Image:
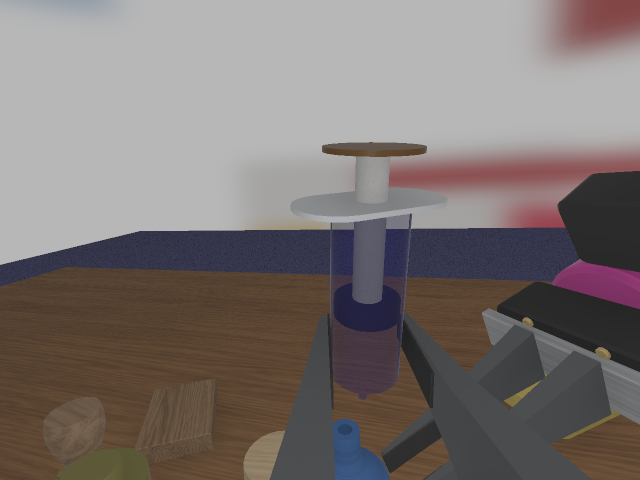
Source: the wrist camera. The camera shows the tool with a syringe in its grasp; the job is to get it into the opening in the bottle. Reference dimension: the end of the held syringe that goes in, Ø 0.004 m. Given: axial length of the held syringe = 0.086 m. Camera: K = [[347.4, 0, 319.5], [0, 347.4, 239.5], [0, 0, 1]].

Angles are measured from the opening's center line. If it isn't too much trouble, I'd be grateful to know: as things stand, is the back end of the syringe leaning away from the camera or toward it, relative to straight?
Toward
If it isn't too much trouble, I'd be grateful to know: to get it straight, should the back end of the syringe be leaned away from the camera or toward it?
Away
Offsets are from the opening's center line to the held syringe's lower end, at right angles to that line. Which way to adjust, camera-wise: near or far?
Near.
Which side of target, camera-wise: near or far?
Far.
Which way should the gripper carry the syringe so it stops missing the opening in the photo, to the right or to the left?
It should carry it to the left.
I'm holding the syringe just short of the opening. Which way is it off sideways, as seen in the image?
Right.
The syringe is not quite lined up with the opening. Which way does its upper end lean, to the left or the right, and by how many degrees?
To the right, 3°
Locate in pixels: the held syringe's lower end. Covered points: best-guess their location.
(362, 396)
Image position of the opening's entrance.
(344, 429)
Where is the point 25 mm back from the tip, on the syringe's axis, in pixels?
(365, 336)
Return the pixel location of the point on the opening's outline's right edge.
(352, 429)
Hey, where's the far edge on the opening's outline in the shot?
(344, 424)
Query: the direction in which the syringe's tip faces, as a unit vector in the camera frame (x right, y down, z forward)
[0.01, 0.94, 0.33]
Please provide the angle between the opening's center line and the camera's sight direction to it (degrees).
50
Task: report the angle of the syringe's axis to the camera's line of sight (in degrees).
47
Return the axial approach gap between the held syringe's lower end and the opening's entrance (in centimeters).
1.08
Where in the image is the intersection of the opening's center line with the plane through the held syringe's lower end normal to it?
(343, 402)
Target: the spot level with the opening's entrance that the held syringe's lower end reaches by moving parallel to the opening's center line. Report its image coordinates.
(363, 423)
